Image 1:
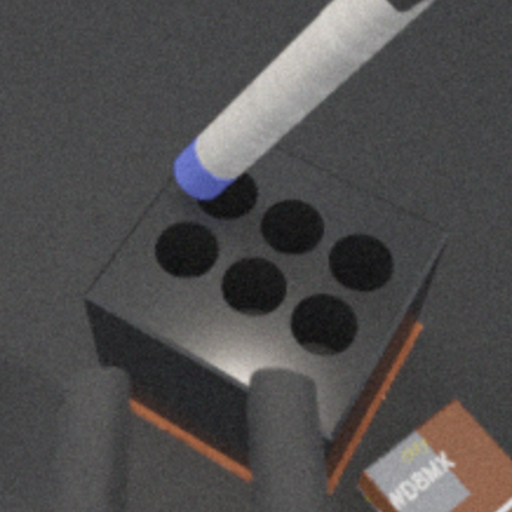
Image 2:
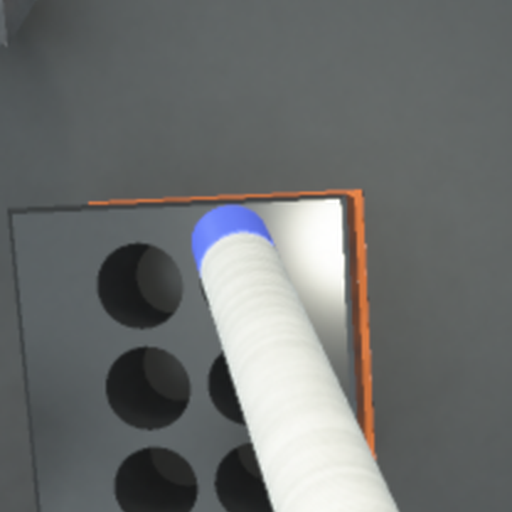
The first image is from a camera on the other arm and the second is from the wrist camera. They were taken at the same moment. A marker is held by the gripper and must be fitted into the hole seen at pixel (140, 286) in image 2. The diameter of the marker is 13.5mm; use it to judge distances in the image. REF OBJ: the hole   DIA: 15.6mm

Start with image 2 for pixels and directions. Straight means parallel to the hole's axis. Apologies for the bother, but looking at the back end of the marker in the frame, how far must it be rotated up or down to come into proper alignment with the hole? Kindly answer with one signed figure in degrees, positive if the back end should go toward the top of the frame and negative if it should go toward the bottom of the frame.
+24.2°
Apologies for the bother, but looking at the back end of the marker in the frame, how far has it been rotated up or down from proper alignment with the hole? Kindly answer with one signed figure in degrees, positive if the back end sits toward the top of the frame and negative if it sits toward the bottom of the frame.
-24.2°
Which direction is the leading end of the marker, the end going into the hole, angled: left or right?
left
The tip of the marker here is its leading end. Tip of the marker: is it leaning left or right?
Left.
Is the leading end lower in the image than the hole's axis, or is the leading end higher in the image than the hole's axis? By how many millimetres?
Higher, 9 mm
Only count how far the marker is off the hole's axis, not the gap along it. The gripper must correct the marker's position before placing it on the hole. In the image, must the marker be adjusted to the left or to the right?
To the left
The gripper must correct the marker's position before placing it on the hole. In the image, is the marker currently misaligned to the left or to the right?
To the right
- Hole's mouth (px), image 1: (187, 249)
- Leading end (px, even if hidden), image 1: (196, 177)
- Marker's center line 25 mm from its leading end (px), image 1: (248, 127)
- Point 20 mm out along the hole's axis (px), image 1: (184, 208)
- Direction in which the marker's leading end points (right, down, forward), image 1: [-0.48, 0.47, 0.74]
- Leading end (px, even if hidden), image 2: (229, 238)
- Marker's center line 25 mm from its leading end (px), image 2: (256, 308)
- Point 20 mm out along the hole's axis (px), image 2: (110, 295)
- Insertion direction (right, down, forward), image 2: [0.00, -0.15, 0.99]
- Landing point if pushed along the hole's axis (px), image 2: (231, 238)
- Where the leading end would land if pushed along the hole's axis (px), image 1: (196, 183)
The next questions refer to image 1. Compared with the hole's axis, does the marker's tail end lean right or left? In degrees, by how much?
Right, 30.1°
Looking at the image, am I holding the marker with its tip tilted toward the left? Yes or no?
Yes
